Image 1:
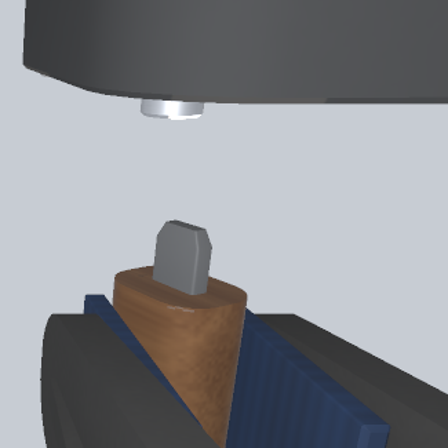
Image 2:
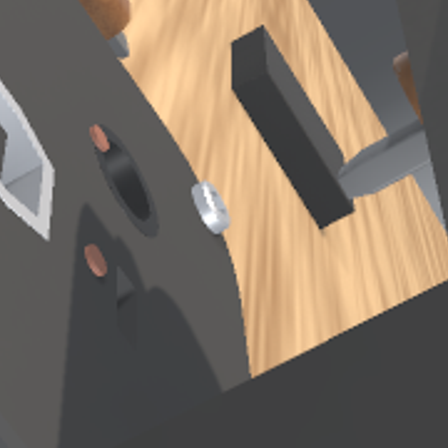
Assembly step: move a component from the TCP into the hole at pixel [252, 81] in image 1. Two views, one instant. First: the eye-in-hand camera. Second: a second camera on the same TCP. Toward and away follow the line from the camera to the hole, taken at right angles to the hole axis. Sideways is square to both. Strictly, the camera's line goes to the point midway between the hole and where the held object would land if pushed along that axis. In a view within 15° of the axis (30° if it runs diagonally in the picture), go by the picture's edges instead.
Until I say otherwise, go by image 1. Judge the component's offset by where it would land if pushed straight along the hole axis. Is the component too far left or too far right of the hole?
left
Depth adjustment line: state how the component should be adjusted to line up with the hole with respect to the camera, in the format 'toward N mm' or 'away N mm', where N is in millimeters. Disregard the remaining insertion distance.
toward 3.7 mm
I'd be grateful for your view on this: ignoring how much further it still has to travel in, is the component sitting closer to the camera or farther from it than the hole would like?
farther
